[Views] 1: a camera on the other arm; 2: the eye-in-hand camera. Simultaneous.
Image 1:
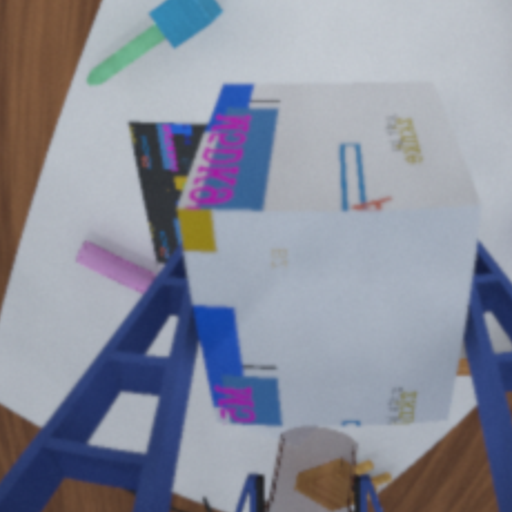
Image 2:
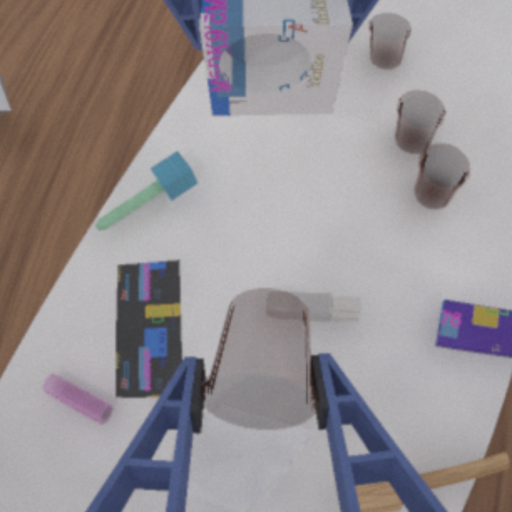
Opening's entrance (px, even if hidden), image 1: (317, 361)
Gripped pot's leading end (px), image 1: (318, 441)
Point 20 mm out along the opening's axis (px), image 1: (318, 413)
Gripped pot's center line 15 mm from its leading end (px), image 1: (313, 479)
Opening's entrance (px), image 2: (265, 65)
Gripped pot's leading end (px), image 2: (268, 315)
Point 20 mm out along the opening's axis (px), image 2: (267, 117)
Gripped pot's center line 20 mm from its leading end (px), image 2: (262, 370)
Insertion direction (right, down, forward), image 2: [-0.03, -0.87, 0.50]
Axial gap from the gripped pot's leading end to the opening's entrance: 72.9 mm
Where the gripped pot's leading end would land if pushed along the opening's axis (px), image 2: (261, 112)
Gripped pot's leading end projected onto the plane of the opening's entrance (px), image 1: (312, 283)
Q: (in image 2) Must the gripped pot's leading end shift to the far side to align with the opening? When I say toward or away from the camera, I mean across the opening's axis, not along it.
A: No
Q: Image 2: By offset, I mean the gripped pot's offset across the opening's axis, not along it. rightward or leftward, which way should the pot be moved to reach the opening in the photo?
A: rightward
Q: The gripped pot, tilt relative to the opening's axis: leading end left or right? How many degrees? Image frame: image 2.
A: 6.2 degrees right
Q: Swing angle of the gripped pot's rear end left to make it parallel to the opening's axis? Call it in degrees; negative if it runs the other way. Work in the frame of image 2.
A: -6.2
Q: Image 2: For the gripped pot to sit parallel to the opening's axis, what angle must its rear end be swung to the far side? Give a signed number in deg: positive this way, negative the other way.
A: 31.1
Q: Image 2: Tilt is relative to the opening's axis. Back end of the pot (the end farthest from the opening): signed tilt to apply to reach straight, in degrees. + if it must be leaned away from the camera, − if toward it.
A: 31.1°
